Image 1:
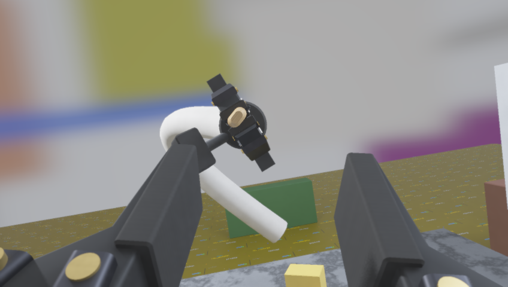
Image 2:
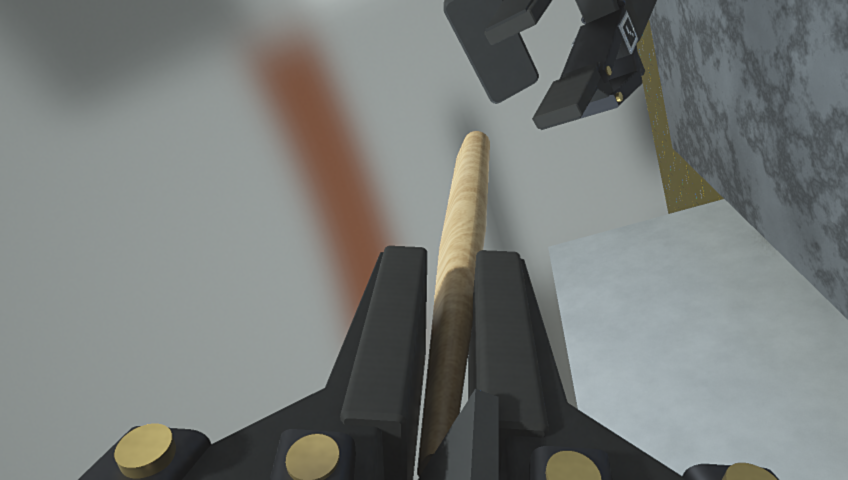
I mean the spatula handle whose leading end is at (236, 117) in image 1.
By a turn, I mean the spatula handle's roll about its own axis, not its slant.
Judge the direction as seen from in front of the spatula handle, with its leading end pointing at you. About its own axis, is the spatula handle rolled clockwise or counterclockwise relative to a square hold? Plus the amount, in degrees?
Counterclockwise, 20°
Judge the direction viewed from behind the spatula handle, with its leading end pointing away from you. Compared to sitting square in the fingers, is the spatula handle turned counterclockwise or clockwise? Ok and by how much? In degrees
Clockwise, 20°
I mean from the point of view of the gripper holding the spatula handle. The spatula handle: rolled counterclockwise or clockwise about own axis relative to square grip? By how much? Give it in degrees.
Clockwise, 20°
